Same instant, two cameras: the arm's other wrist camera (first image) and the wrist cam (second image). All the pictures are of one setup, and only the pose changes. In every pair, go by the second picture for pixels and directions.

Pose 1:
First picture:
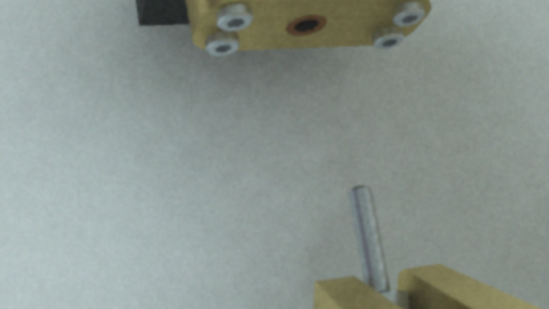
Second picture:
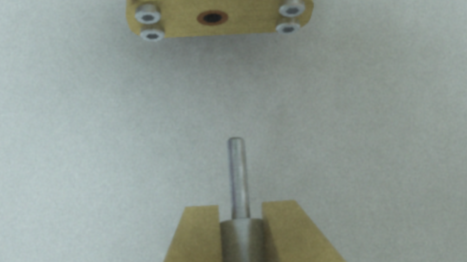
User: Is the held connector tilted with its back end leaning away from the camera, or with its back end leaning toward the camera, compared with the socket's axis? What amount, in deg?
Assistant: 0°

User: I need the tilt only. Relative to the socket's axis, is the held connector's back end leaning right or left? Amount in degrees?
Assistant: 0°
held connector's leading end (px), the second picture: [235, 138]
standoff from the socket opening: 30 mm

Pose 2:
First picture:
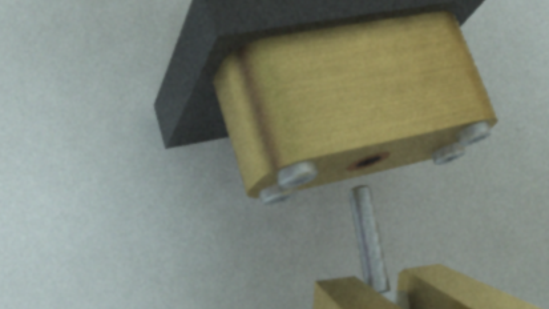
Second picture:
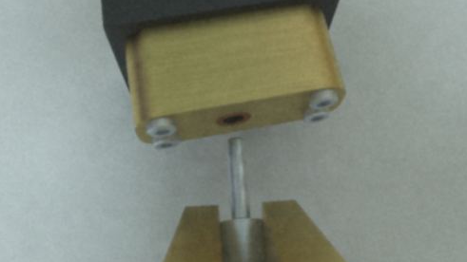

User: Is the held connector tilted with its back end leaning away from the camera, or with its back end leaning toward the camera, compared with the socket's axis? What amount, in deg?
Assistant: 0°

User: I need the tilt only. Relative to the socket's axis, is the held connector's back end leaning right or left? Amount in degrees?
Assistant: left, 7°
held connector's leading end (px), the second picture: [235, 138]
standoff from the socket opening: 2 mm
